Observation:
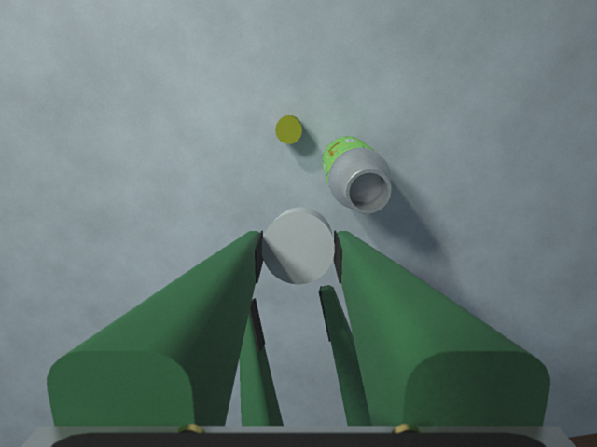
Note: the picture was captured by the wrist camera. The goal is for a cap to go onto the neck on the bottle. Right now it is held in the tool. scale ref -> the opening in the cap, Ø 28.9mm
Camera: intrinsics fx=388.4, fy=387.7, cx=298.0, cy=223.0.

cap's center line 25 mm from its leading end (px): x=298, y=246
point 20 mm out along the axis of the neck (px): x=375, y=201
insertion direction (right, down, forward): [0.00, -0.32, 0.95]
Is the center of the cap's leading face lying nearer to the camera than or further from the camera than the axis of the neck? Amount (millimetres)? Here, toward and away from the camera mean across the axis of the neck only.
further, 6.4 mm
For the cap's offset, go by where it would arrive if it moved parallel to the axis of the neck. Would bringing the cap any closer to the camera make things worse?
No
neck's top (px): x=368, y=192
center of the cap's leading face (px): x=301, y=238
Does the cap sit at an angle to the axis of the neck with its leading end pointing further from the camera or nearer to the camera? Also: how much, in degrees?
further, 12 deg
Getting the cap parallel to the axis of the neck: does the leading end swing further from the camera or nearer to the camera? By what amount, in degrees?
nearer, 12 deg
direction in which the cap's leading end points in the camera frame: [0.06, -0.12, 0.99]
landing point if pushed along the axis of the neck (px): x=300, y=224
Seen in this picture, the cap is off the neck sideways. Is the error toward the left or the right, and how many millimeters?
Toward the left, 43.4 mm
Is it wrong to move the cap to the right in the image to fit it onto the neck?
No
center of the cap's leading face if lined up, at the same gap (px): x=376, y=203
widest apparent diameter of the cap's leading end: 63 px
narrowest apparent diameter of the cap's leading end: 62 px
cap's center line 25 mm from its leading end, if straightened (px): x=301, y=257
